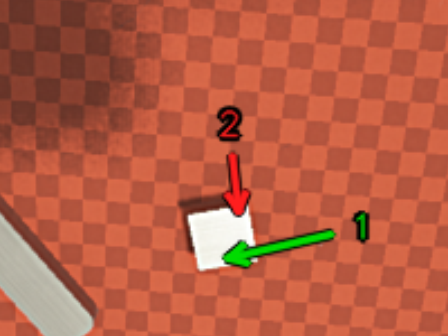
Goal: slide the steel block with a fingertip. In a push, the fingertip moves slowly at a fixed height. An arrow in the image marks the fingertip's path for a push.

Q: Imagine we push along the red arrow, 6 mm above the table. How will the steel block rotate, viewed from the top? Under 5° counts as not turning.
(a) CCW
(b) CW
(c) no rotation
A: b
